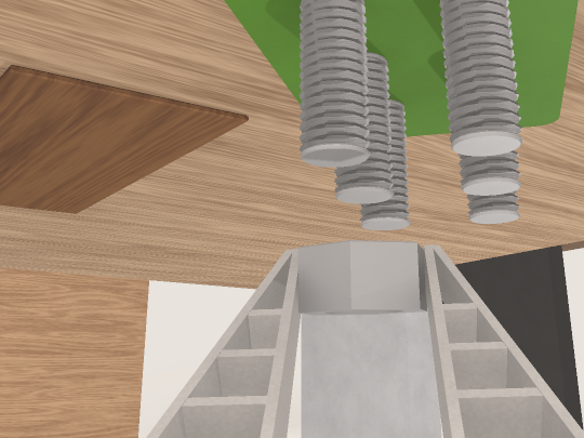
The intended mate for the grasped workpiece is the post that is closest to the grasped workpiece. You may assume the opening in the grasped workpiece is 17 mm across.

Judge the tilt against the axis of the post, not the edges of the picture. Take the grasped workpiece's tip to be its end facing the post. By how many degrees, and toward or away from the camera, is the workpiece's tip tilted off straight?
4 degrees, toward the camera.
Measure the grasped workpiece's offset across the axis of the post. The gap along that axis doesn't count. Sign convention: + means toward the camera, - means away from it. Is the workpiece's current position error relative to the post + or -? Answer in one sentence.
The error is -.
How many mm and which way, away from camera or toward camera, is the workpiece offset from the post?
5 mm away from the camera.
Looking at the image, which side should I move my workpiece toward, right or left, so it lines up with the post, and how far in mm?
Left, 6 mm
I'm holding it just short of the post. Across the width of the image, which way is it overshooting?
To the right.
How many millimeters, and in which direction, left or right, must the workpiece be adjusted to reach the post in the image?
6 mm, left
